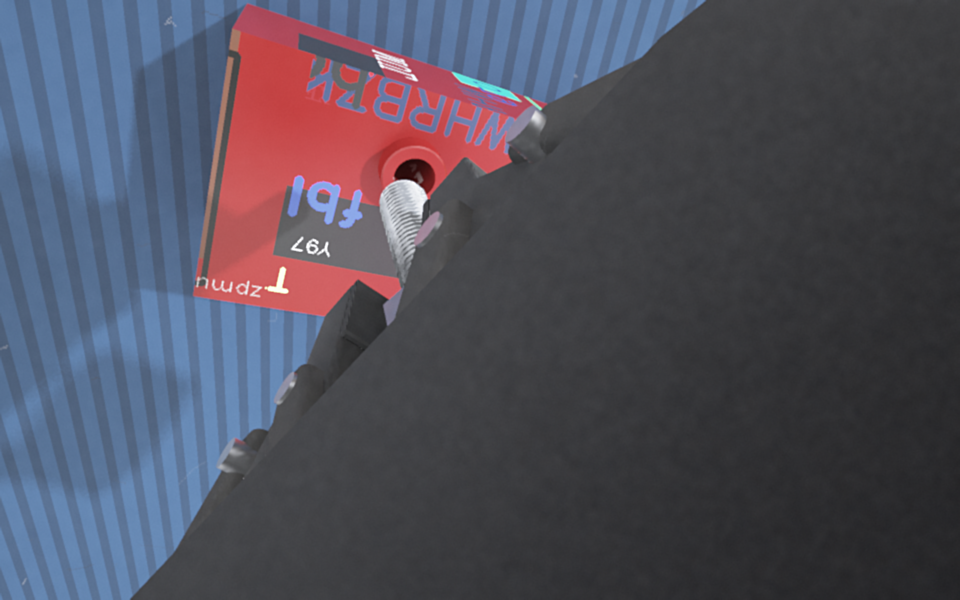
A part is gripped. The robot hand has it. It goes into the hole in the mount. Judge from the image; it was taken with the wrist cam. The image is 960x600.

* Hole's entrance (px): (414, 178)
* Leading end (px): (402, 201)
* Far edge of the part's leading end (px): (410, 221)
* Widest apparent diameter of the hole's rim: 42 px
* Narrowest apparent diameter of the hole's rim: 40 px
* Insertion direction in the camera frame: [-0.24, -0.53, 0.81]
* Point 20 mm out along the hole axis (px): (428, 211)
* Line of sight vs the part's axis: 24°
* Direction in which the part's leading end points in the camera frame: [-0.24, -0.53, 0.81]
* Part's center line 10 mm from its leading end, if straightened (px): (410, 222)
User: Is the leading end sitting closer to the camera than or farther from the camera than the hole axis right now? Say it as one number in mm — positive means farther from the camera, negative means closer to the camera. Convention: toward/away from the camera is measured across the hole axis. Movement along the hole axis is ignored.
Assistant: -7.3
